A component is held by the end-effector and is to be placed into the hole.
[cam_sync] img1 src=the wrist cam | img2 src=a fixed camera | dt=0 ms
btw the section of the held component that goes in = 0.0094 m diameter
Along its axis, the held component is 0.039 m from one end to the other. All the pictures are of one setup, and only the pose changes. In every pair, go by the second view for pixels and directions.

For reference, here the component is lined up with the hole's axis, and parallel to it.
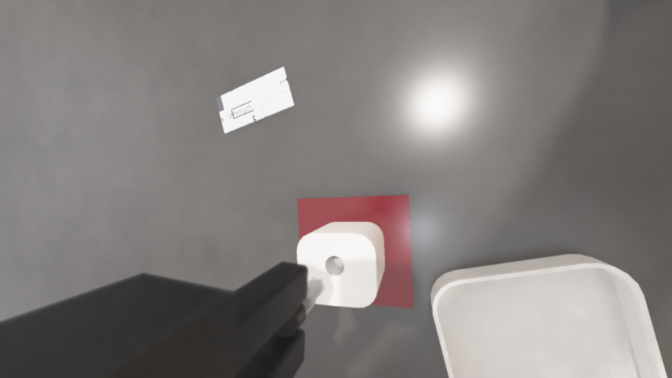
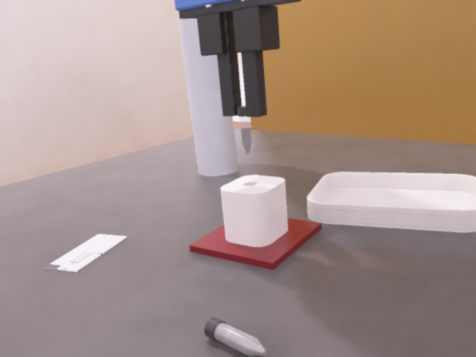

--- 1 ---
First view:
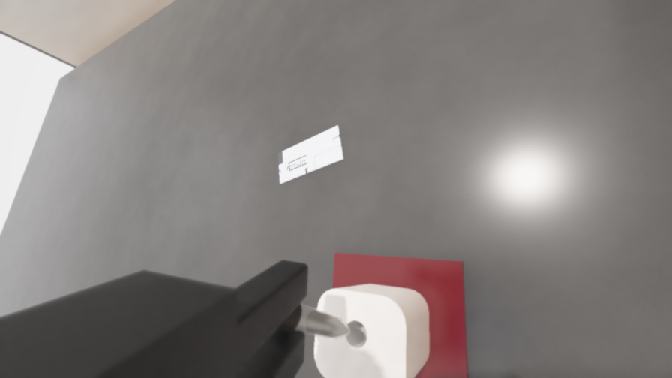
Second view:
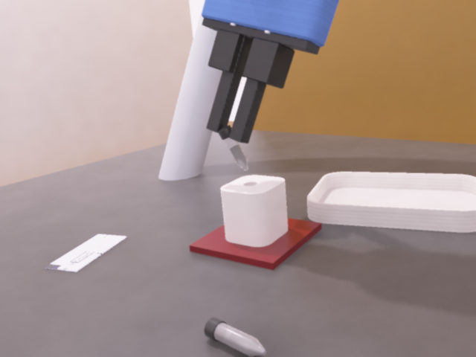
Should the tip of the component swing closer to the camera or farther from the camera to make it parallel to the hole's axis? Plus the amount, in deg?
4 degrees closer
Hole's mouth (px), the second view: (250, 183)
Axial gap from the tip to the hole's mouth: 11.0 mm

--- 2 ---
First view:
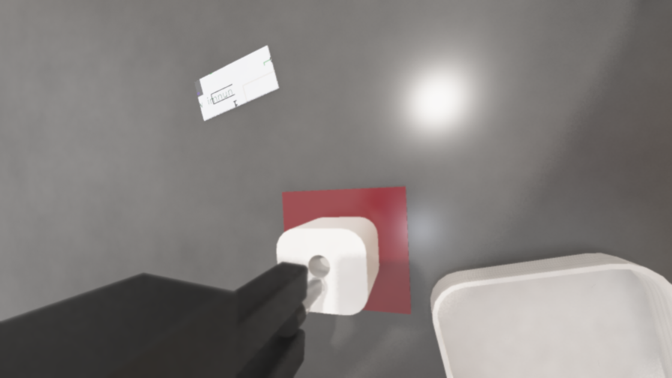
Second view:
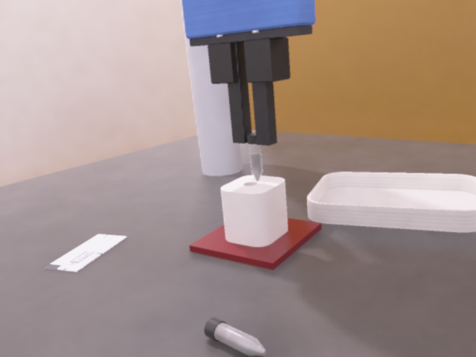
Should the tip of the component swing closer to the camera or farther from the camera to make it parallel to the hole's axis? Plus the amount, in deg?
0 degrees
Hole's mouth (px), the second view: (250, 183)
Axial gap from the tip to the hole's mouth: 2.1 mm
